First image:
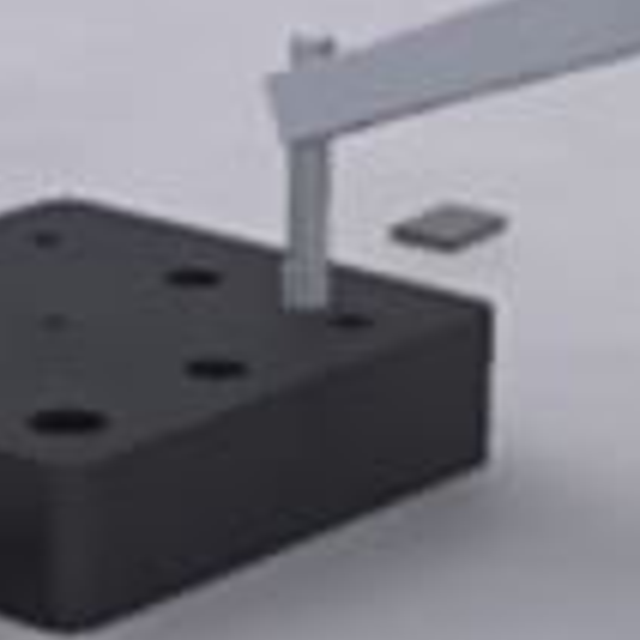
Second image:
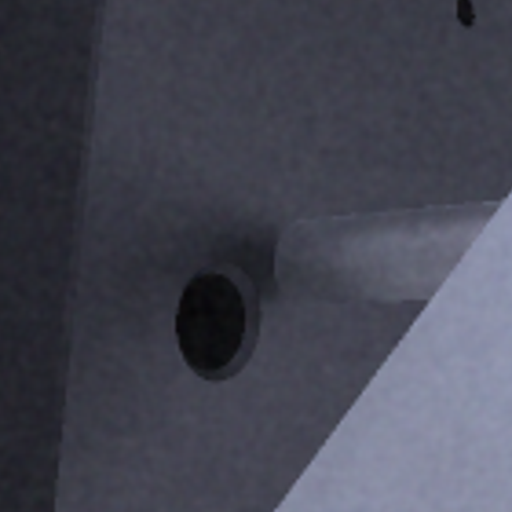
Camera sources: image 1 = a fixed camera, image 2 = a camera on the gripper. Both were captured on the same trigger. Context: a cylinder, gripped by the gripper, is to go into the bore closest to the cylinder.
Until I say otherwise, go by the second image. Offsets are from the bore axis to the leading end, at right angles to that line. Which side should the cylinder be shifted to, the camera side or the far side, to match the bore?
The camera side, 6.7 mm.
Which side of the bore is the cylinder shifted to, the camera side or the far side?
The far side, 6.7 mm.
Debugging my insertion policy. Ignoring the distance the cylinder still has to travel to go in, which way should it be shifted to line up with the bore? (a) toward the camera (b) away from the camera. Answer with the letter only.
a
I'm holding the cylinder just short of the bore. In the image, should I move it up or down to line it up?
down
